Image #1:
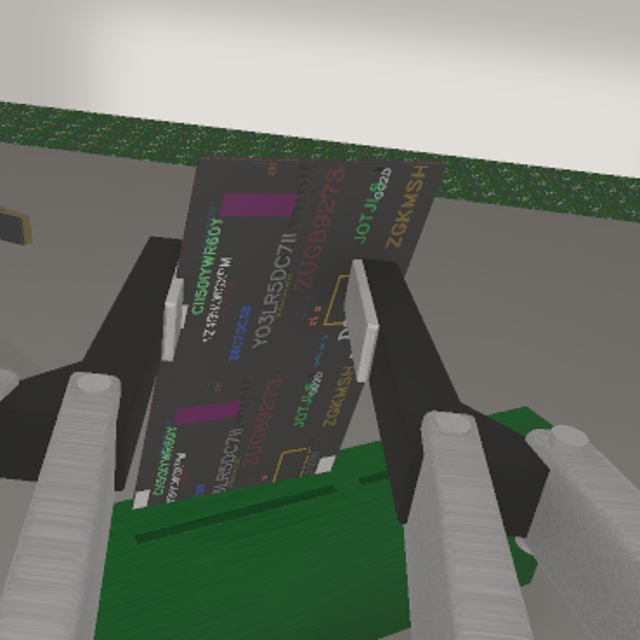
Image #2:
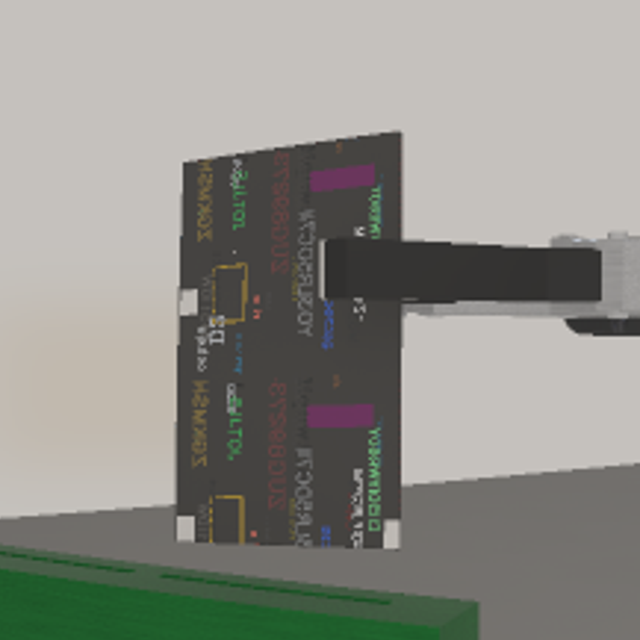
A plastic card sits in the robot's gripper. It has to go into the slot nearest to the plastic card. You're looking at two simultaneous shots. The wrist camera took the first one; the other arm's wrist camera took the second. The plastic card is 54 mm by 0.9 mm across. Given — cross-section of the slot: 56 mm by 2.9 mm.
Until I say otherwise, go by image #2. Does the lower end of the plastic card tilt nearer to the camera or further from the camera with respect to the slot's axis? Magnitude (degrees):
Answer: 8 degrees nearer

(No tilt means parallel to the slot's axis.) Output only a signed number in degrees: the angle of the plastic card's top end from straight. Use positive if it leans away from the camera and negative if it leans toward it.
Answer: 8

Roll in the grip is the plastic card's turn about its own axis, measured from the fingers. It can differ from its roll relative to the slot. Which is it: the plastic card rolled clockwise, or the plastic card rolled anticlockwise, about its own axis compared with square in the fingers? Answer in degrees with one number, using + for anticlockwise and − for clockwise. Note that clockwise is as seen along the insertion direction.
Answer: 28

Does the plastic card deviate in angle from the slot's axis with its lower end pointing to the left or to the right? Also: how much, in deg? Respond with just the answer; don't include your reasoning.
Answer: 1 degree left

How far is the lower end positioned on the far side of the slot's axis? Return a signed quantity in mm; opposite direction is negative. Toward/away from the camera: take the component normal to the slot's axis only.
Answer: -0.2

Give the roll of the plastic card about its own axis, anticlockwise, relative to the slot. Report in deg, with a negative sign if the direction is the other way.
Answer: 0
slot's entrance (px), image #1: (241, 511)
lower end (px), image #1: (237, 487)
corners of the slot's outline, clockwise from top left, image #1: (133, 535), (332, 483), (338, 490), (137, 543)
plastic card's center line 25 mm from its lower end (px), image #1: (260, 410)
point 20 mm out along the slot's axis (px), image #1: (249, 447)
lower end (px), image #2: (282, 545)
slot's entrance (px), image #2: (268, 588)
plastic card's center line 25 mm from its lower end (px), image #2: (282, 426)
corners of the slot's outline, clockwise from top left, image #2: (156, 576), (164, 574), (392, 601), (387, 604)
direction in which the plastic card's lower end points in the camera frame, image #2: [-0.01, 1.00, -0.06]
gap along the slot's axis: 9.3 mm
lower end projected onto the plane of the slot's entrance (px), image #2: (282, 589)
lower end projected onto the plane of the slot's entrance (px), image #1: (234, 517)
